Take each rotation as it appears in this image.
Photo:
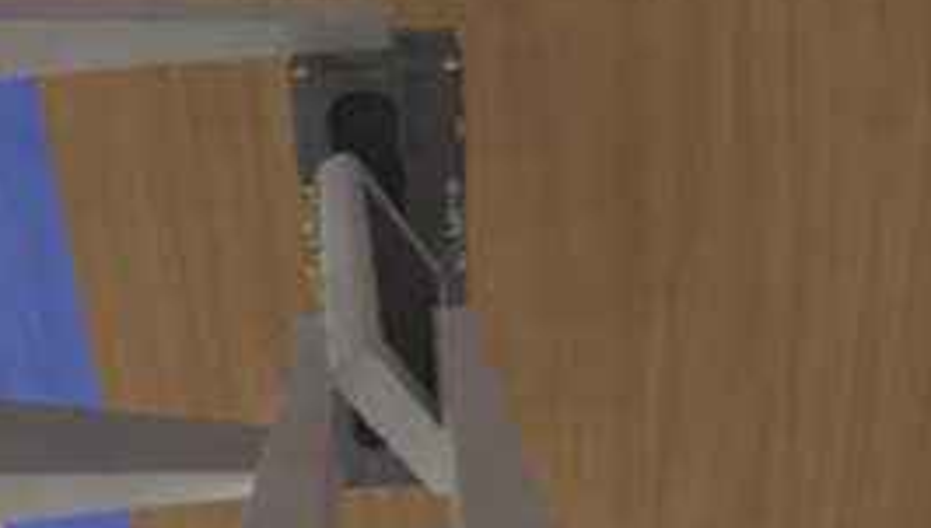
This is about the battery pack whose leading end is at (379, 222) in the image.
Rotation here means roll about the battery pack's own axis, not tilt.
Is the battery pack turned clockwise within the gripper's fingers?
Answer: No
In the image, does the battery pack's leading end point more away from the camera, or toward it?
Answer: Away
